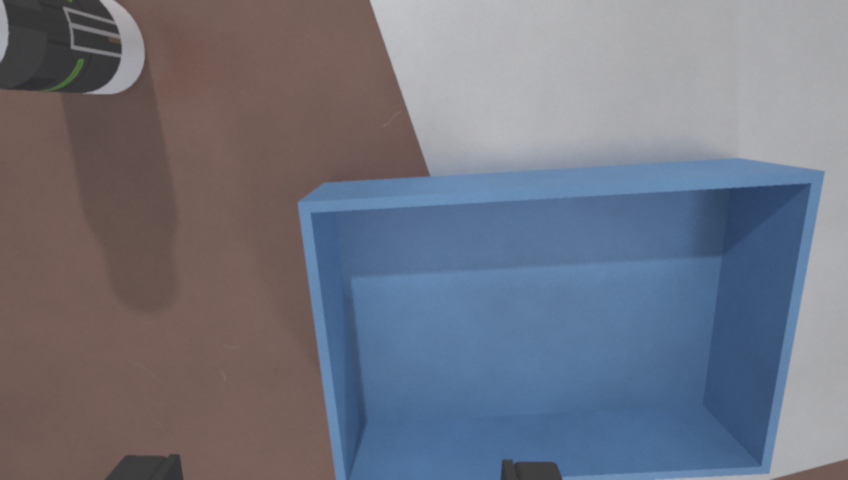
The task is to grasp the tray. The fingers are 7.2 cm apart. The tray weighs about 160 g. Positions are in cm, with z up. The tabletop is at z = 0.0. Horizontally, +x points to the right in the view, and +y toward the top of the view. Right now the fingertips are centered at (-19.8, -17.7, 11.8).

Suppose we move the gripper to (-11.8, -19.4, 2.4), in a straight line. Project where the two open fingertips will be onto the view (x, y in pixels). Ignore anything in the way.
(481, 340) and (644, 343)

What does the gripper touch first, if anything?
Nothing

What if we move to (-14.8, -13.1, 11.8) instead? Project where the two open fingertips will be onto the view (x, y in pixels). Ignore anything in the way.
(400, 289) and (757, 296)
